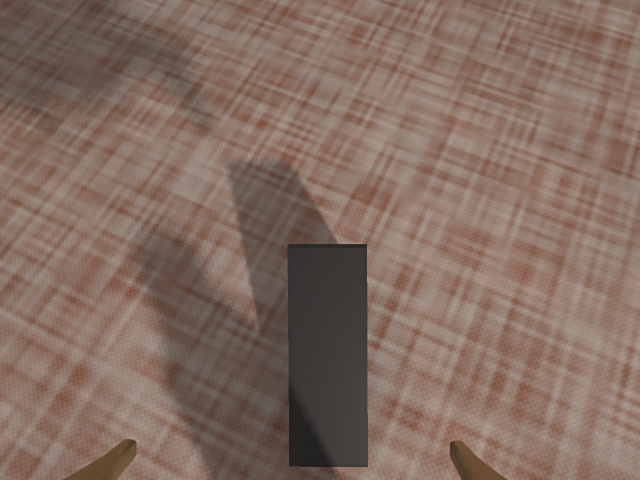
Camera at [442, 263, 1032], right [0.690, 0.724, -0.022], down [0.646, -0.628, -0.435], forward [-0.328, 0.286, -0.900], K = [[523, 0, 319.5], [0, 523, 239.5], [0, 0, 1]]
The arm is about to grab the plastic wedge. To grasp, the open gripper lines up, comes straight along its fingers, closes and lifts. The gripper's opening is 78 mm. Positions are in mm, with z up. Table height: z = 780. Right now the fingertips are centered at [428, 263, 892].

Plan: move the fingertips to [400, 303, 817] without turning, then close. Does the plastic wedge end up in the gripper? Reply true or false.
false
